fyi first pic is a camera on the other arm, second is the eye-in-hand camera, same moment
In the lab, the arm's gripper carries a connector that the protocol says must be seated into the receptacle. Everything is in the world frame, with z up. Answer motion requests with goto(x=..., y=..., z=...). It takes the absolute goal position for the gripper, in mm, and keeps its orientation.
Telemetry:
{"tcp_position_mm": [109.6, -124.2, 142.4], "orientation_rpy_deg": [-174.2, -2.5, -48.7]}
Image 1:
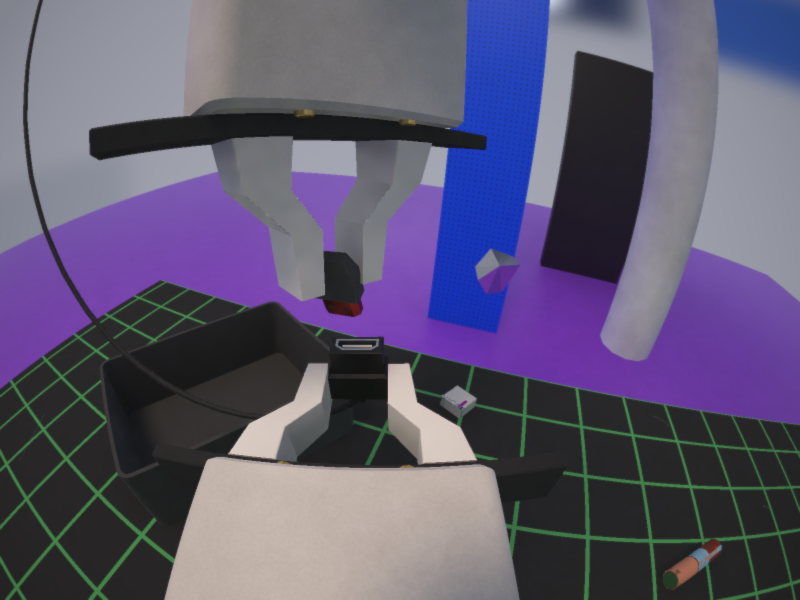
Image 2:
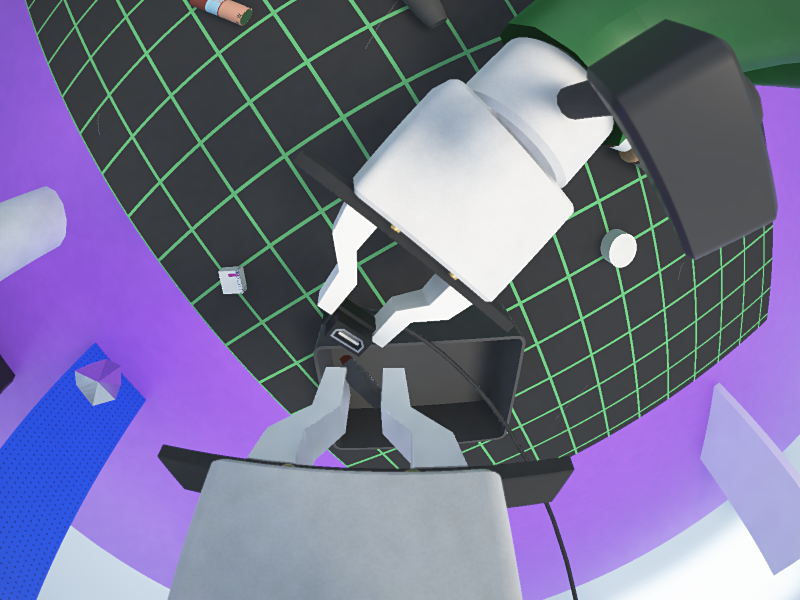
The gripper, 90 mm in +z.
goto(x=109.6, y=-124.2, z=232.4)
